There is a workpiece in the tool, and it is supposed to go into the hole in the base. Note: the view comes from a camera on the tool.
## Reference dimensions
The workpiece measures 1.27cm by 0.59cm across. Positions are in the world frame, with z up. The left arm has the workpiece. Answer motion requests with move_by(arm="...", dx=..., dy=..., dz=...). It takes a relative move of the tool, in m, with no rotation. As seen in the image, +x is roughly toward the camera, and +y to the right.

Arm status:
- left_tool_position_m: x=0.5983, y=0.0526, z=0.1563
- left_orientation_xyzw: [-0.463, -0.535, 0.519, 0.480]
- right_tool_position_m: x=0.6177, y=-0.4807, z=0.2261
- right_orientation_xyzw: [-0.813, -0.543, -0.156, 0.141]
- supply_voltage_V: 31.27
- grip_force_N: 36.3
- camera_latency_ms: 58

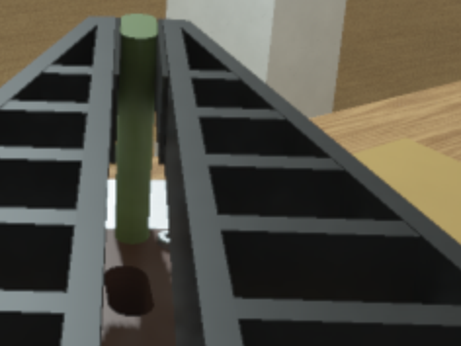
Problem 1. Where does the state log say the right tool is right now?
x=0.6177, y=-0.4807, z=0.2261
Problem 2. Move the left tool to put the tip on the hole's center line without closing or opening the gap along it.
move_by(arm="left", dx=0.0194, dy=0.0017, dz=0.0000)
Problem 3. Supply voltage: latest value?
31.27 V
